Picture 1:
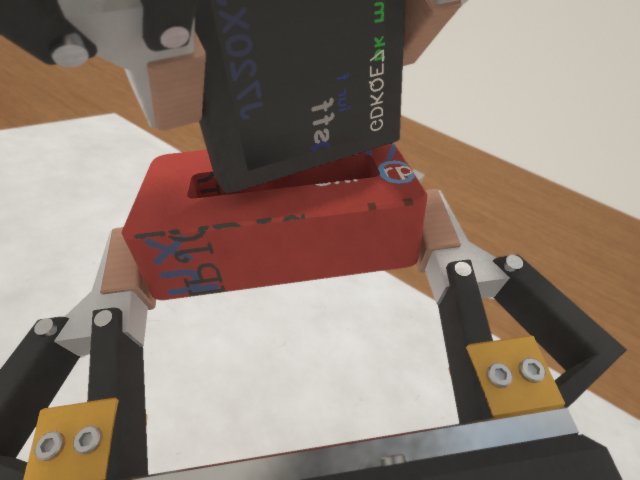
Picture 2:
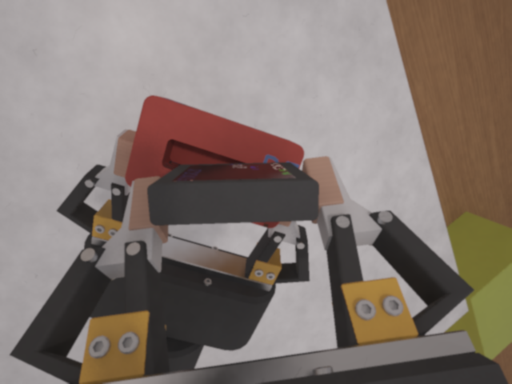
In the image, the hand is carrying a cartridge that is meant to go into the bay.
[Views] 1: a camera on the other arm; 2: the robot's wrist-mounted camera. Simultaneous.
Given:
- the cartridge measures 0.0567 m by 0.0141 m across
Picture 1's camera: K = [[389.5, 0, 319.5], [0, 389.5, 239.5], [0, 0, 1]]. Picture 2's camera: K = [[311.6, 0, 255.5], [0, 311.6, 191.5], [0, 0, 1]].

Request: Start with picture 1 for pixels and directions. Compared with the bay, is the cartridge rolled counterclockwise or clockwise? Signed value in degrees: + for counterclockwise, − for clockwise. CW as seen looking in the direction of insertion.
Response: 20

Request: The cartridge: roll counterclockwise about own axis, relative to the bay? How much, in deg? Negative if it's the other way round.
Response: 20

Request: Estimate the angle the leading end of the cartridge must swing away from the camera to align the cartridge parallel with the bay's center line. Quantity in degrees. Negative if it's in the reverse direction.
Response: 2

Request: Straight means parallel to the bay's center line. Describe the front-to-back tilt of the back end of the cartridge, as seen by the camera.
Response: Leaning away from the camera

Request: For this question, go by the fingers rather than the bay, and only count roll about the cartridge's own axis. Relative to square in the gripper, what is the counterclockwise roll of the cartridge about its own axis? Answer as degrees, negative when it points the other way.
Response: -5

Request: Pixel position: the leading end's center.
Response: [310, 156]

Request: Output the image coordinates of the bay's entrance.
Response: [284, 175]

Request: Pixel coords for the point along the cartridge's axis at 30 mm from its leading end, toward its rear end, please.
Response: [298, 48]

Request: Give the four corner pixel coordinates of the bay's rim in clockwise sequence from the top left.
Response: [192, 173], [370, 153], [382, 176], [186, 199]

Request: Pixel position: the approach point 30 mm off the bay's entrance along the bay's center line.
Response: [270, 73]

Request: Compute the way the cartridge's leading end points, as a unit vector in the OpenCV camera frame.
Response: [0.08, 0.79, 0.61]

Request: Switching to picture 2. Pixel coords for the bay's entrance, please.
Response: [220, 169]

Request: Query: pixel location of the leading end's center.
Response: [236, 177]

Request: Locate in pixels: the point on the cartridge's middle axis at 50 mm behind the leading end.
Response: [234, 200]

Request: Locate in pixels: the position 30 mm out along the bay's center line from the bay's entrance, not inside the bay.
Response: [216, 182]

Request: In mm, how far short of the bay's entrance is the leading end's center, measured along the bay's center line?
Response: 5.2 mm

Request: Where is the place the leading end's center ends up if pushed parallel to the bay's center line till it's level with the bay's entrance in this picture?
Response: [236, 175]

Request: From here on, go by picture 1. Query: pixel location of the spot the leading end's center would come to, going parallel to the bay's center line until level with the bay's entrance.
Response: [311, 172]
